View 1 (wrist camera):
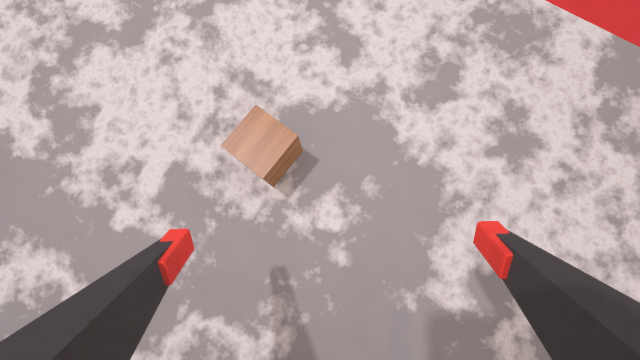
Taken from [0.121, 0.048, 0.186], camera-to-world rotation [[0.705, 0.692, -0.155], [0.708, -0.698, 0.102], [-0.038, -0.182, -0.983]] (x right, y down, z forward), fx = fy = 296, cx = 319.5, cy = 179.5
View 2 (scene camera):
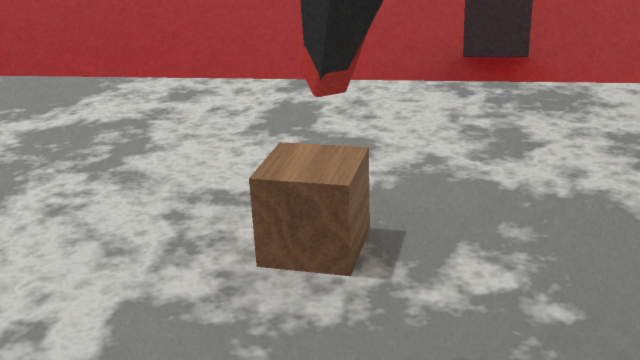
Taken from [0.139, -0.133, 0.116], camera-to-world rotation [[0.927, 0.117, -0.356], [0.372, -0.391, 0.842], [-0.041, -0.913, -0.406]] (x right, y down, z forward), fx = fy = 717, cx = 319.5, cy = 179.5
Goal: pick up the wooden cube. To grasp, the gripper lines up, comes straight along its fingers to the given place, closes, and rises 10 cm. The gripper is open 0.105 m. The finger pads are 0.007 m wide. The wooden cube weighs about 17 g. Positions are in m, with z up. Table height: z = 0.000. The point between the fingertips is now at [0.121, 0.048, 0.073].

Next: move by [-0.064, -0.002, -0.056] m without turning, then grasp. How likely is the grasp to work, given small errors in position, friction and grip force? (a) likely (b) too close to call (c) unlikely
c
